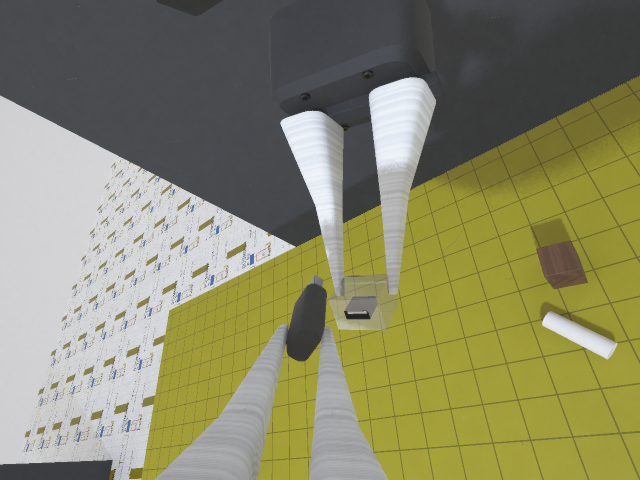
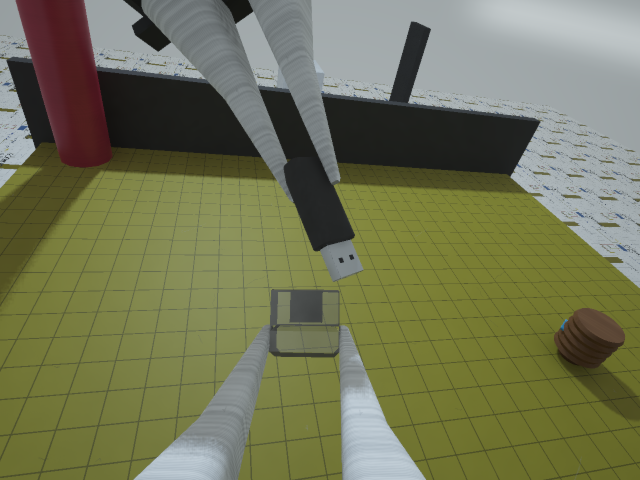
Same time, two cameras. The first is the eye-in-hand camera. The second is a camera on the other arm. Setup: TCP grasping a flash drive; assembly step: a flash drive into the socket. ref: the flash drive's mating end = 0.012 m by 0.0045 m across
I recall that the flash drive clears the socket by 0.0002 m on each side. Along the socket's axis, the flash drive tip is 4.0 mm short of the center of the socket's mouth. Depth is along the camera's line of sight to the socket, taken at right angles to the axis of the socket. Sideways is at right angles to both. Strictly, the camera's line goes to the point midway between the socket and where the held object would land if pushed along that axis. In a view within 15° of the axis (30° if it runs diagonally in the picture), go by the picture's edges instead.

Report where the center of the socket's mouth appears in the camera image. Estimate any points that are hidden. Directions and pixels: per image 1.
(356, 315)
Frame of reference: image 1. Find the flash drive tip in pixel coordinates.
(312, 286)
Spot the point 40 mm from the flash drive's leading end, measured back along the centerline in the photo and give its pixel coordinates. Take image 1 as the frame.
(304, 338)
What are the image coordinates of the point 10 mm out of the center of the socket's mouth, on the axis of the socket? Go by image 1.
(349, 328)
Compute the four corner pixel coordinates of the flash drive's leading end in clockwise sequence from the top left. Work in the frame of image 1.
(315, 274), (323, 279), (310, 298), (301, 294)
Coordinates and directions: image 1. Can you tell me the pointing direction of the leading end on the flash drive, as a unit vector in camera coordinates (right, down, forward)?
[0.05, -0.34, 0.94]
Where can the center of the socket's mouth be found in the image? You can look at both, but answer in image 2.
(306, 290)
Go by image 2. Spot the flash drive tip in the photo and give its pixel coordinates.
(348, 276)
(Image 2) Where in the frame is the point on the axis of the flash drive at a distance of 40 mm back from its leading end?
(305, 173)
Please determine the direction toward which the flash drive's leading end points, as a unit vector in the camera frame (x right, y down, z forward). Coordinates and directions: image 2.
[0.38, 0.91, -0.17]
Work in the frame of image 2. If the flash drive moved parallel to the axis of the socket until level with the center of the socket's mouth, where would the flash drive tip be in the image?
(348, 288)
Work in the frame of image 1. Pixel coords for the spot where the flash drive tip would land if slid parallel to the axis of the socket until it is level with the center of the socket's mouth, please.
(316, 282)
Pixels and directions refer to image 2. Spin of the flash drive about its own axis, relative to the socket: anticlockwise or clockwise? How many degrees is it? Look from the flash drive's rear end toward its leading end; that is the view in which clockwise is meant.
anticlockwise, 41°
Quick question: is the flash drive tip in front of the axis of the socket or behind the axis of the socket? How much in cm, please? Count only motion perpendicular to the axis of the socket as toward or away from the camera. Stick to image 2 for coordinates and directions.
in front, 1.89 cm
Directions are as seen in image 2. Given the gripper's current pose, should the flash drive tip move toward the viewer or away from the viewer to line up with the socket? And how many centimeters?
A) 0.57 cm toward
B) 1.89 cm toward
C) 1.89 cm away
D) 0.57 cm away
C
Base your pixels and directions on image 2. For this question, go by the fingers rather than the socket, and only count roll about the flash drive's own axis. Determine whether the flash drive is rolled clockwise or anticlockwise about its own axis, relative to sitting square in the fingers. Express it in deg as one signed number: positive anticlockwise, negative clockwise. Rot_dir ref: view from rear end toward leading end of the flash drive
-30
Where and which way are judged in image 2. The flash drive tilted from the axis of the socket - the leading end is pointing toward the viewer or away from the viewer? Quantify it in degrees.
away, 1°
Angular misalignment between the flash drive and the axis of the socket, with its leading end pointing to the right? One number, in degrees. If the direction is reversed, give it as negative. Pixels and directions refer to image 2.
23
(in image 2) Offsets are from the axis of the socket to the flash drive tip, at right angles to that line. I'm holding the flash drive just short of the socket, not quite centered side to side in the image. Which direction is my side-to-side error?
Rightward.
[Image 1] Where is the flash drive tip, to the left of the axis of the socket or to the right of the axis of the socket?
left
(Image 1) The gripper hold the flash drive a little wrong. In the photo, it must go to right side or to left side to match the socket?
Right side
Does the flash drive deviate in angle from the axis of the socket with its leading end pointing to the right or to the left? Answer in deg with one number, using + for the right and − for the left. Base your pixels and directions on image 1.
-15
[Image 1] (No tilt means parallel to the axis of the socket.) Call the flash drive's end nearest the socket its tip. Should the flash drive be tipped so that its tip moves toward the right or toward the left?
Its tip should move toward the right.
